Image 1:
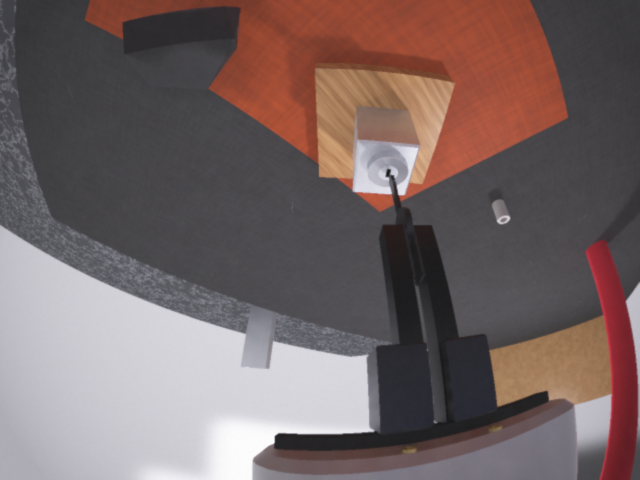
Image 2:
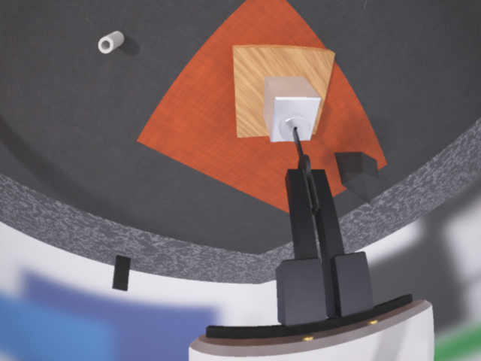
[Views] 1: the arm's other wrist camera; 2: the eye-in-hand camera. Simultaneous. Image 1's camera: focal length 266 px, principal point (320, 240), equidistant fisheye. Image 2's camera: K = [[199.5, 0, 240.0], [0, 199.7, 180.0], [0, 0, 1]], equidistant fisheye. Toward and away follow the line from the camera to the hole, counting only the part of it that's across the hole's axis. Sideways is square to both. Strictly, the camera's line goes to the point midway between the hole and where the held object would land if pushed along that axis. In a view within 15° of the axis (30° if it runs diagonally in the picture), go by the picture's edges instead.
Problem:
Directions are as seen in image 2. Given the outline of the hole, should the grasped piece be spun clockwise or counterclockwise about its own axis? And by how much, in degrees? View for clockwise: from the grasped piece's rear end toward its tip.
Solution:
Can't tell exactly from this view: probably between 22 degrees clockwise and 9 degrees counterclockwise. A closer look or another angle would help.

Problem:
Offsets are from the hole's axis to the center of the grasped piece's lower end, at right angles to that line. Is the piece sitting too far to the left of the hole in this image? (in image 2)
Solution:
Yes

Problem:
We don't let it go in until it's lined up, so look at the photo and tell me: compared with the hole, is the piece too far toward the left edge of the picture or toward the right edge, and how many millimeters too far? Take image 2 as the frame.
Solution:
Toward the left edge, 1.2 mm

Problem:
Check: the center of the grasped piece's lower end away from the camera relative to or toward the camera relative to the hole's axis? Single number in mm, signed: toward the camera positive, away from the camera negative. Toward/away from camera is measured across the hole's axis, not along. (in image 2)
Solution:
+1.3

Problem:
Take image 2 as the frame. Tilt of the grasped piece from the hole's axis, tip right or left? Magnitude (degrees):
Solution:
right, 5 degrees

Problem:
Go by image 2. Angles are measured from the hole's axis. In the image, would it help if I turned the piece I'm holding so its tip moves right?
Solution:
No
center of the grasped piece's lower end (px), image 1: (390, 175)
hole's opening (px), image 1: (388, 173)
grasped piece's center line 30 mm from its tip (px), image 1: (399, 210)
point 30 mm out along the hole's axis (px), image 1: (392, 208)
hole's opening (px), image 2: (295, 130)
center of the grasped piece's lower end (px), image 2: (294, 130)
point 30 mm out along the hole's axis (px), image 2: (305, 154)
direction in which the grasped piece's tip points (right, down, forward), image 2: [0.00, -0.82, 0.57]
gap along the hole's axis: 1.7 mm
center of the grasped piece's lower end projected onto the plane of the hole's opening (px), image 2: (293, 129)
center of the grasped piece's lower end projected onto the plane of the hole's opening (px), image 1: (390, 174)
